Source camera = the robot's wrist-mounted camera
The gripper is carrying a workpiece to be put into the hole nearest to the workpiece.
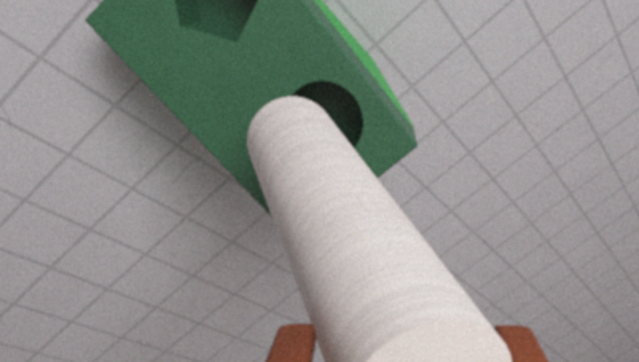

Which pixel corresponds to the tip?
[292, 141]
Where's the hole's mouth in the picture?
[323, 122]
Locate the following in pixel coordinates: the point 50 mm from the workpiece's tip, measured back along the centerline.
[330, 211]
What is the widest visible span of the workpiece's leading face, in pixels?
88 px
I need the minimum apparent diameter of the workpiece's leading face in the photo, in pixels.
86 px
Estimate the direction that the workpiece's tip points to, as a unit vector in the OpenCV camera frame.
[-0.30, -0.53, 0.79]
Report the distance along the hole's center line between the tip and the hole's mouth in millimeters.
Can't tell exactly from nearly end-on: probably 20 to 43 mm. A side view would help.
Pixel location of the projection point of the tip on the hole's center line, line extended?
[315, 143]
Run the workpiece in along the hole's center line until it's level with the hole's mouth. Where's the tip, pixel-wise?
[303, 120]
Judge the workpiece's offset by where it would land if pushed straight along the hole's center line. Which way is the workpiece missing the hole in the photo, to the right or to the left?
It's missing it to the left.
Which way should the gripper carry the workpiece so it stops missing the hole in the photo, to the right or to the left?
It should carry it to the right.
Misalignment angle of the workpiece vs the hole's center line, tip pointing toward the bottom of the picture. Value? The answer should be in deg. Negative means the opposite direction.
-5.4
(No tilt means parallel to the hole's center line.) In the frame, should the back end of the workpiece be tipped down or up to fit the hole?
up
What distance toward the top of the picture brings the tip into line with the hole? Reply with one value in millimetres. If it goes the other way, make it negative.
-0.6
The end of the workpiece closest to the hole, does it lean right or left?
It leans left.
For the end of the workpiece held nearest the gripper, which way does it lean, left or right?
right
